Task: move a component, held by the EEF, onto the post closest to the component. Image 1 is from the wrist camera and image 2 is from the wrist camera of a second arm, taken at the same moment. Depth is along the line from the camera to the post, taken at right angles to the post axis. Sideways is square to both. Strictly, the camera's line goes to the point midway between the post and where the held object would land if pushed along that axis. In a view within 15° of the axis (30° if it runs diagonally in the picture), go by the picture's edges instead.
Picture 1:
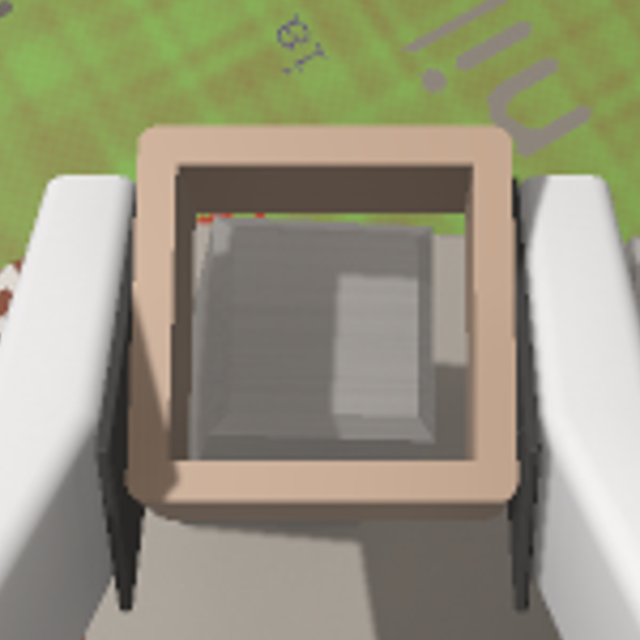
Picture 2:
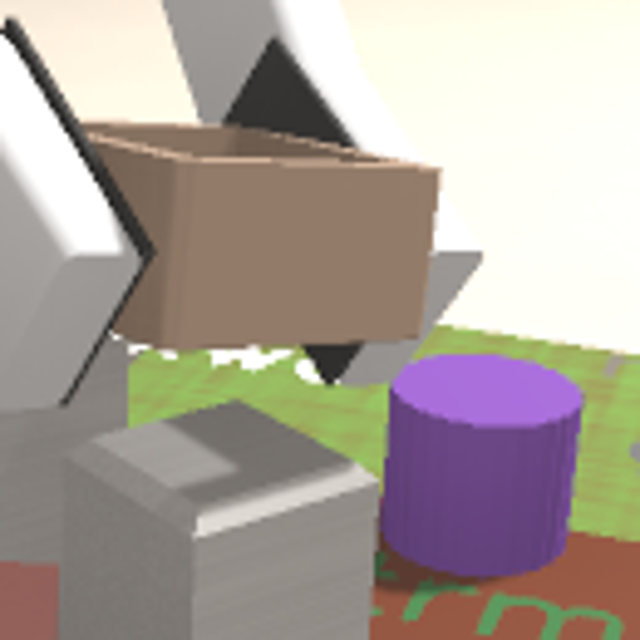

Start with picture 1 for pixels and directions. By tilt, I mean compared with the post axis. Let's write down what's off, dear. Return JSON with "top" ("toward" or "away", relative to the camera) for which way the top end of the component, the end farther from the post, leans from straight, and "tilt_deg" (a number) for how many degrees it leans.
{"top": "toward", "tilt_deg": 8}
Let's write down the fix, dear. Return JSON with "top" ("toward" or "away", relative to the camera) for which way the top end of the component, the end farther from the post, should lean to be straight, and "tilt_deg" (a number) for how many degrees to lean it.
{"top": "away", "tilt_deg": 8}
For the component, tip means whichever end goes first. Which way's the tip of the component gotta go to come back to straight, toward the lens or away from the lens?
Toward
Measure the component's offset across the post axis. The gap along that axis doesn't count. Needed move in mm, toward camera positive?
-5.7 mm
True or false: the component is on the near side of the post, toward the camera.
True
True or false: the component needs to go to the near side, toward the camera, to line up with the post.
False
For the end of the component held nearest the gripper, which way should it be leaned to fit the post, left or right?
right
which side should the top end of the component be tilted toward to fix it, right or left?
right
